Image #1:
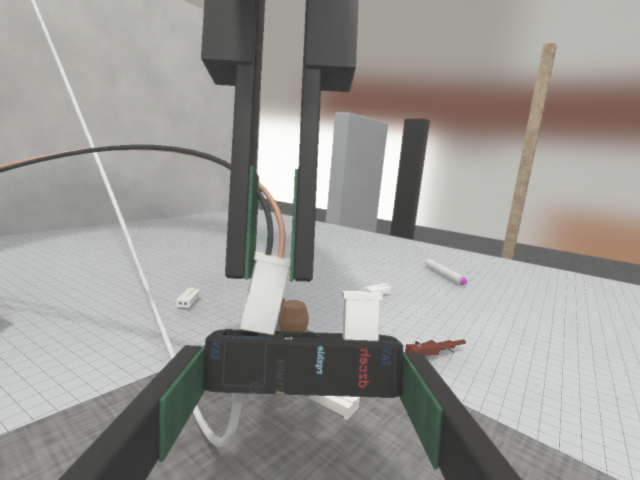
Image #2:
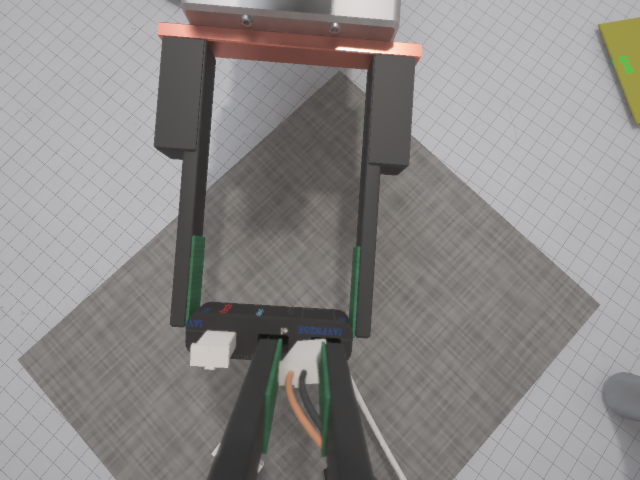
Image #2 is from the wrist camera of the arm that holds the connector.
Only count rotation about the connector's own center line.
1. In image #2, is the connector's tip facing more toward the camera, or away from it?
Away
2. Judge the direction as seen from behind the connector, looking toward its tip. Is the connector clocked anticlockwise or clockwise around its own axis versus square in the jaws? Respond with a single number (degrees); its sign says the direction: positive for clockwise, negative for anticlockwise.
-11.1
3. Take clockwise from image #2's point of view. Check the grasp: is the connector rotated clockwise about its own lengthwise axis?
No
